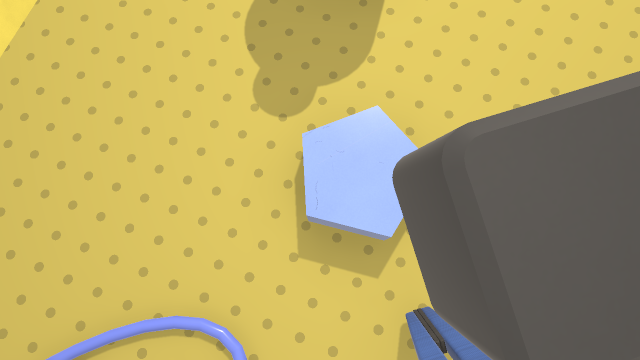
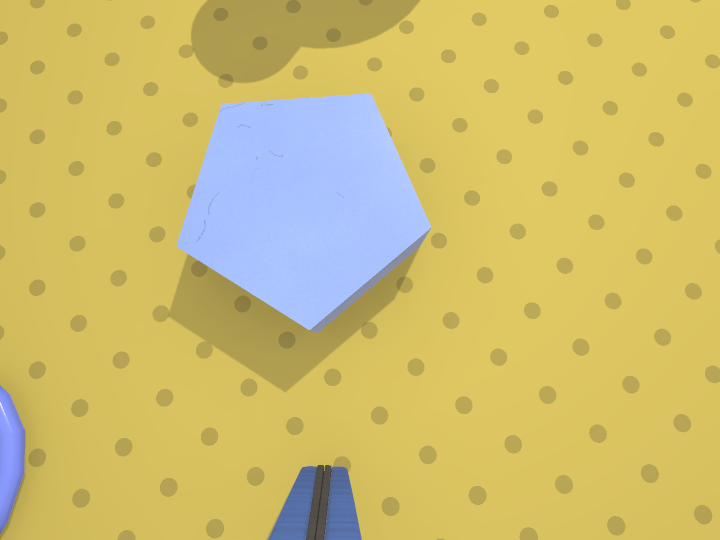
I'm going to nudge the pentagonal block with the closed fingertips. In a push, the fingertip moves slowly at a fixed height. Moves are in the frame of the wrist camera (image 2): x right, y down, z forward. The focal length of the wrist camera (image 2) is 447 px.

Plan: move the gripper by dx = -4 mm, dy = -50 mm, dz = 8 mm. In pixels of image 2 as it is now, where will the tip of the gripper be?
(313, 293)

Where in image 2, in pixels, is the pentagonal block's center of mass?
(307, 210)

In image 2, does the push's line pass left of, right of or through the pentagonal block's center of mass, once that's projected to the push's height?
Through it

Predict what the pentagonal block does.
It slides along with almost no turn.
